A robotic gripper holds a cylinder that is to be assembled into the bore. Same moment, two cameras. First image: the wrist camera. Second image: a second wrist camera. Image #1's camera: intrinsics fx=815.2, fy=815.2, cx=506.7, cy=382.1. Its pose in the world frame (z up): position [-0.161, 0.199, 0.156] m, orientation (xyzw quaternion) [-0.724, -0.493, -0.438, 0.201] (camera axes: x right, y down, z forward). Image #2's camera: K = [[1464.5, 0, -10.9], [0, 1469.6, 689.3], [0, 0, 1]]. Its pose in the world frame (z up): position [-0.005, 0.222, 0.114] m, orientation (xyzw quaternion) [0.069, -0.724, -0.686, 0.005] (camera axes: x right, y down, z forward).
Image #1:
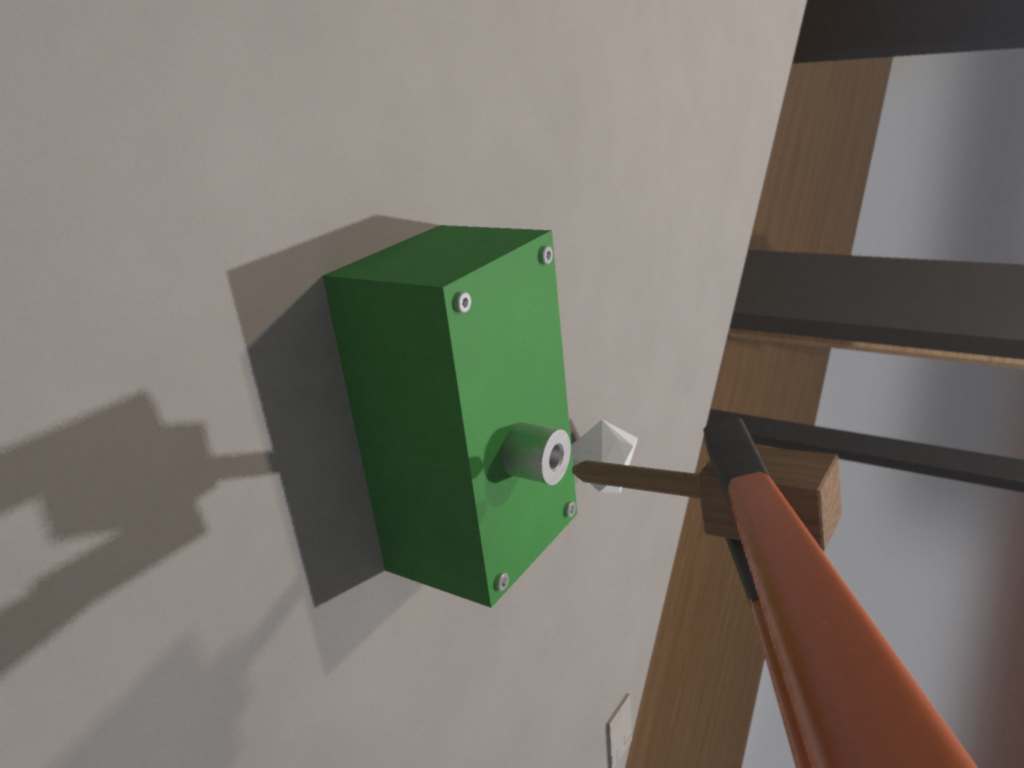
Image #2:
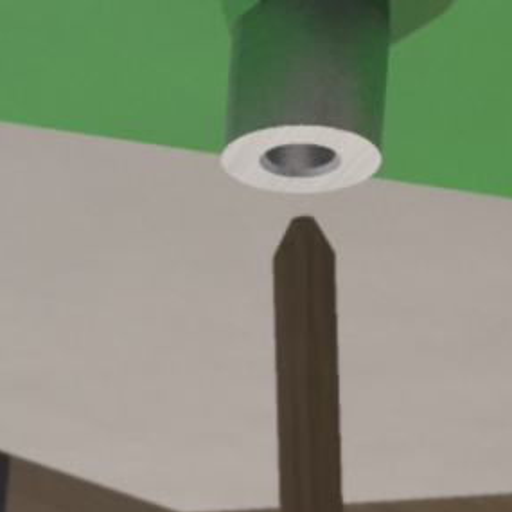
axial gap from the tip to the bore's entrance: 7 mm
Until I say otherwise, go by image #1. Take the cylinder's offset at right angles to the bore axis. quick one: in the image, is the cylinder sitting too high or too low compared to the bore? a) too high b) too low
b
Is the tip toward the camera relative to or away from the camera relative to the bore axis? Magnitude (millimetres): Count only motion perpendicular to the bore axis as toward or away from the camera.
2 mm toward
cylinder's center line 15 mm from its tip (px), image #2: (307, 376)
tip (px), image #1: (573, 469)
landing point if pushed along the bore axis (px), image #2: (308, 146)
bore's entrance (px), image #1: (556, 457)
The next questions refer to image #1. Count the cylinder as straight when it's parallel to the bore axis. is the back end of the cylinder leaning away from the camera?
no
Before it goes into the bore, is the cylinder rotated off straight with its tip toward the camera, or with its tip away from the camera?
It's rotated with its tip away from the camera.
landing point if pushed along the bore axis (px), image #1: (550, 464)
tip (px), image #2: (302, 219)
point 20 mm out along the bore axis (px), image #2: (284, 363)
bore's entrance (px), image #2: (300, 161)
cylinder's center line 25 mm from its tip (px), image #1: (661, 481)
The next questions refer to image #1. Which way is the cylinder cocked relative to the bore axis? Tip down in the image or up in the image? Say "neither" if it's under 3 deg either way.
down
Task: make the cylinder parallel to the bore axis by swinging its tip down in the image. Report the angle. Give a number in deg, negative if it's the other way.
-5
